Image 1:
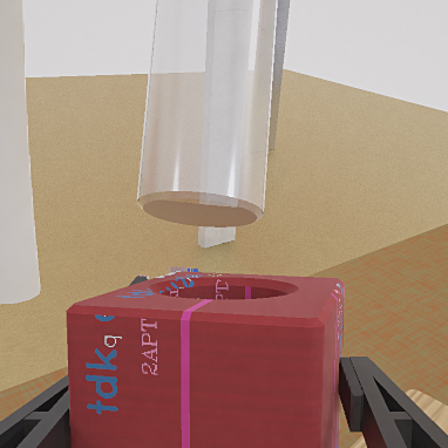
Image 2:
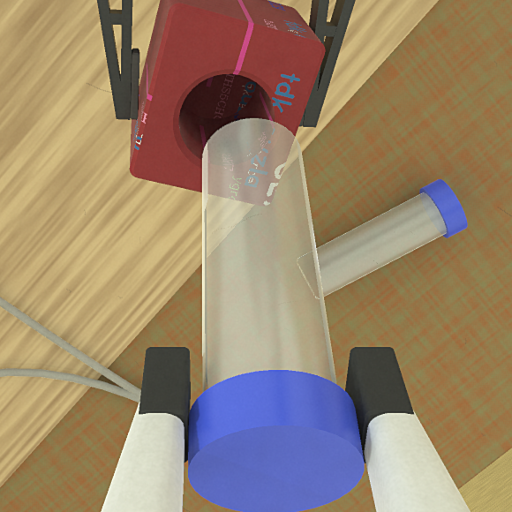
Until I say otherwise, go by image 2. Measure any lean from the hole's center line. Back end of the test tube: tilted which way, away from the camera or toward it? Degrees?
Away from the camera, 13.2°

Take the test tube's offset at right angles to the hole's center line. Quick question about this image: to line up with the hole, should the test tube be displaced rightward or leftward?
It should be displaced leftward.

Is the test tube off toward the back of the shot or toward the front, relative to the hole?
Toward the back

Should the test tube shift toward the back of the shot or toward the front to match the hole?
Toward the front

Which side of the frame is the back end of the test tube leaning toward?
Left

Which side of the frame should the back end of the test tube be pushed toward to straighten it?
Right
